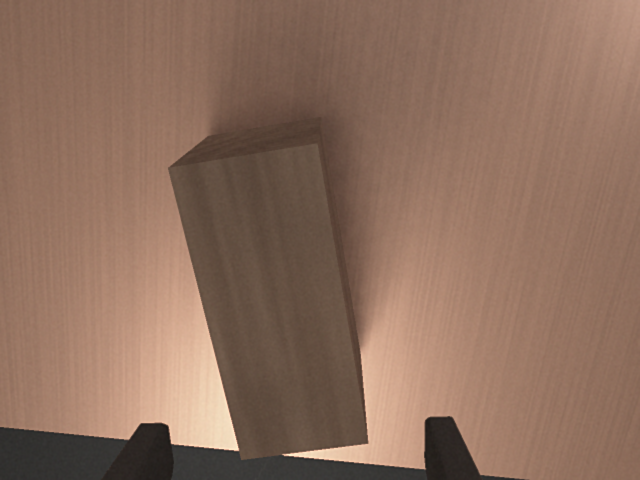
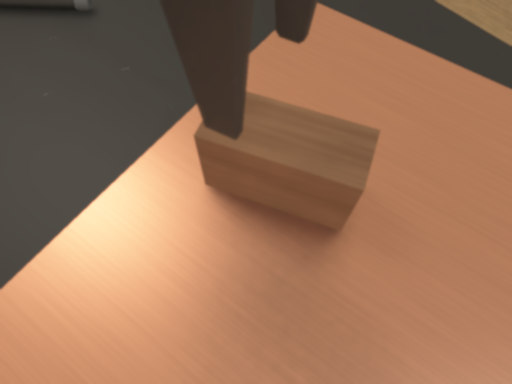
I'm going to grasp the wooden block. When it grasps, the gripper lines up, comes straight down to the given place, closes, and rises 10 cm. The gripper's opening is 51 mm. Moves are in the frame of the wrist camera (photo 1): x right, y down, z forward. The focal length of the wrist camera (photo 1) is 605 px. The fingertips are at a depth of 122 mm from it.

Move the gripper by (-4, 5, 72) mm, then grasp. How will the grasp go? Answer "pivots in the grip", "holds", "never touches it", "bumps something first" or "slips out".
holds
